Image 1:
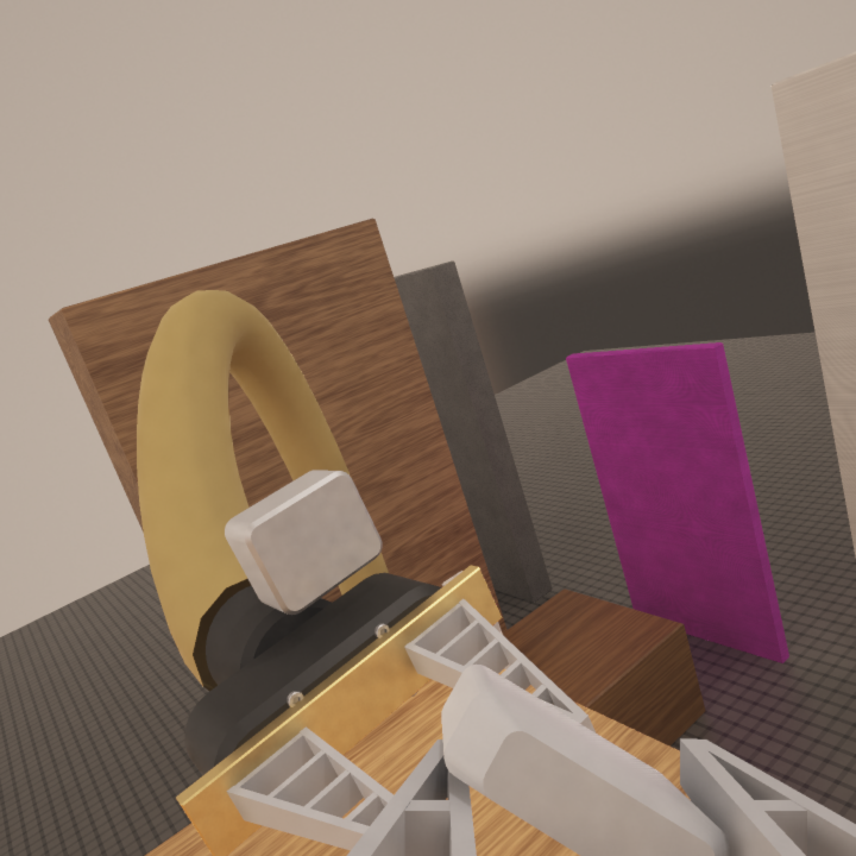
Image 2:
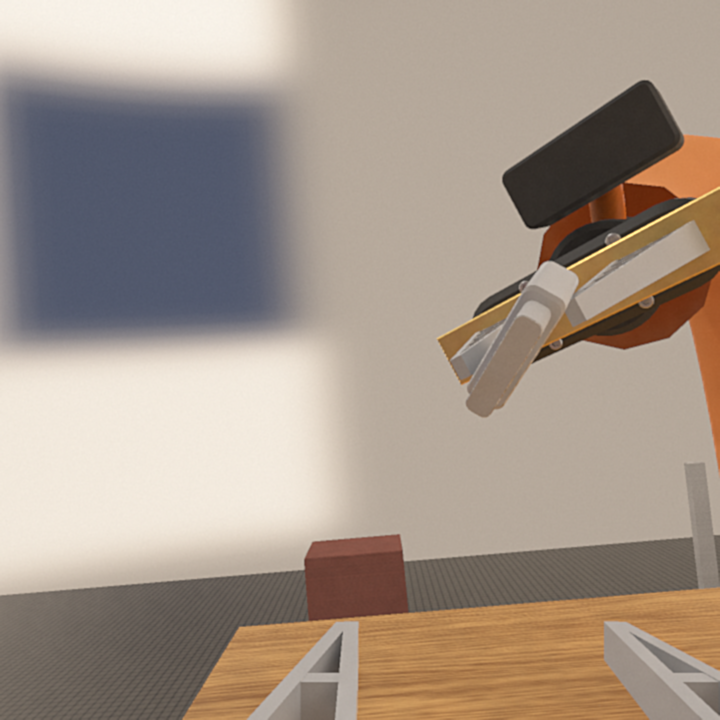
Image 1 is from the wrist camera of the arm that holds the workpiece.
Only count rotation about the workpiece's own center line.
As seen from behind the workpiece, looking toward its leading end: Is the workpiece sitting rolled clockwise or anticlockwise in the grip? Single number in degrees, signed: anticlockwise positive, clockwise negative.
-31
